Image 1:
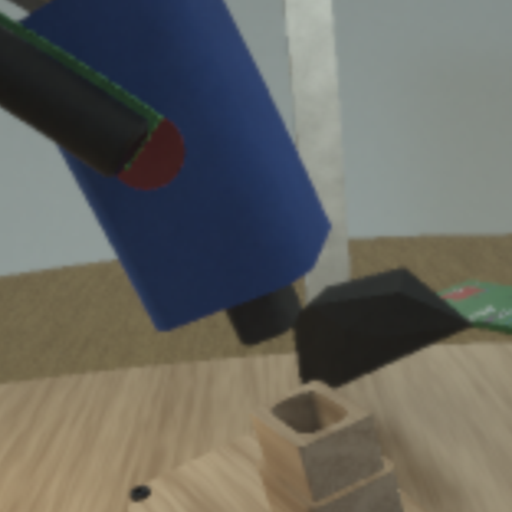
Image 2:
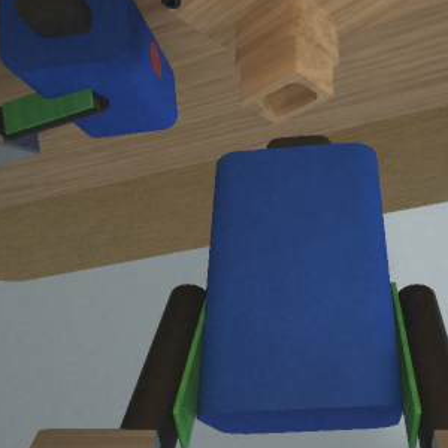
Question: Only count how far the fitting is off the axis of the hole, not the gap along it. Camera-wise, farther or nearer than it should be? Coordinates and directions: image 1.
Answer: Farther
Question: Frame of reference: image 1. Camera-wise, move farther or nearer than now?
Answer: Nearer
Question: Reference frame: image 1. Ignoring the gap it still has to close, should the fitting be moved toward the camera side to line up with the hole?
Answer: Yes
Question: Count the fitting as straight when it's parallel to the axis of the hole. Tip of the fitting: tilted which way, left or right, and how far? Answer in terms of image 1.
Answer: 9° to the right
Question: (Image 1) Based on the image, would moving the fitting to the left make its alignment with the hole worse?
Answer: Yes
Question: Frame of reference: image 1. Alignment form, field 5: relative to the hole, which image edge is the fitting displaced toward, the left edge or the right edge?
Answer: Left edge
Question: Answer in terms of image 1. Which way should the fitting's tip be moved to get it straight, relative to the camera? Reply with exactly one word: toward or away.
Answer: away
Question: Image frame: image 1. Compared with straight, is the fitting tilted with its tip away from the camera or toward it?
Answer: It's tilted with its tip toward the camera.
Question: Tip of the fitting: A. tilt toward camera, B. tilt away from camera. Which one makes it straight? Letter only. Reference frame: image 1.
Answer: B
